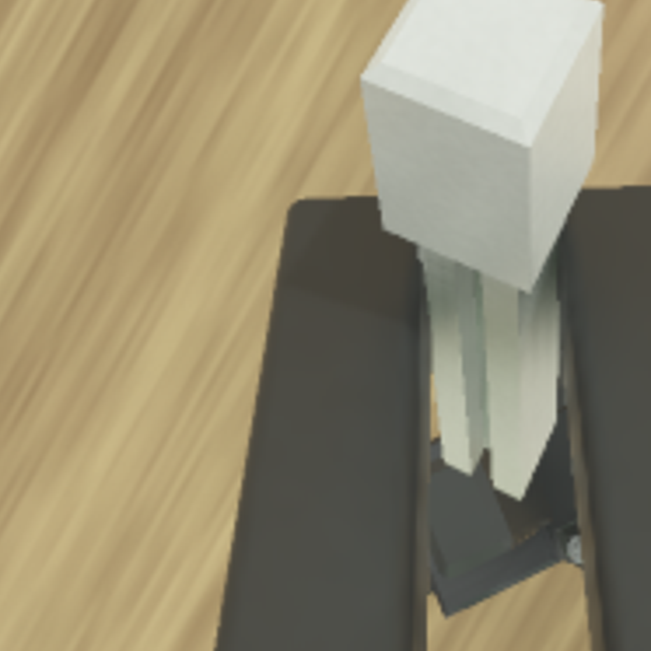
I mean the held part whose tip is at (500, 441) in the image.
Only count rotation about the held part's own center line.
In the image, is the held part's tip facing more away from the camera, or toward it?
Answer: Away
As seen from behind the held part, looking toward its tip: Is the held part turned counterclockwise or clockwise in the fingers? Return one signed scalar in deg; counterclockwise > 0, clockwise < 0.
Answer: -28
